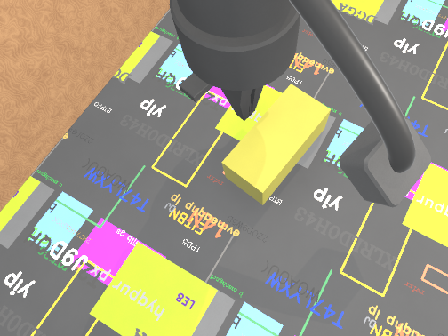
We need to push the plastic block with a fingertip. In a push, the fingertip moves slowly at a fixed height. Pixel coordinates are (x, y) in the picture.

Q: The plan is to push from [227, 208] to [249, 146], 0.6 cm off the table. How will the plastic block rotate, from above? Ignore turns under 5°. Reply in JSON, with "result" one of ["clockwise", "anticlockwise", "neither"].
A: {"result": "clockwise"}
